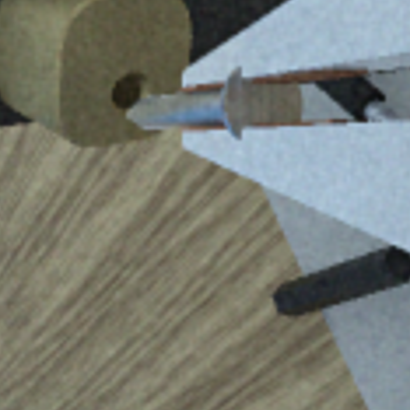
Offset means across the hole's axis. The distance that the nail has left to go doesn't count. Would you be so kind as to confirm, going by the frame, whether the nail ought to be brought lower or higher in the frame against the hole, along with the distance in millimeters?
Higher, 3.4 mm
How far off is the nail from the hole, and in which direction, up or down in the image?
3.4 mm down
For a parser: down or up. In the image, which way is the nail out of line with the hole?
down
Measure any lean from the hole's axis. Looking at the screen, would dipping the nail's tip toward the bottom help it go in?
No
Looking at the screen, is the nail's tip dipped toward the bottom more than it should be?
Yes
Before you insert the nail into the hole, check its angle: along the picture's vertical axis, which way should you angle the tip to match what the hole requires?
Up
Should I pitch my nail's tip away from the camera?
No.
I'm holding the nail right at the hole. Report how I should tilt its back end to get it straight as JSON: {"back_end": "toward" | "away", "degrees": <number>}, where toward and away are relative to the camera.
{"back_end": "away", "degrees": 17.5}
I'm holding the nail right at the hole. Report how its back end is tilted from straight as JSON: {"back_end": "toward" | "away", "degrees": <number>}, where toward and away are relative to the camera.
{"back_end": "toward", "degrees": 17.5}
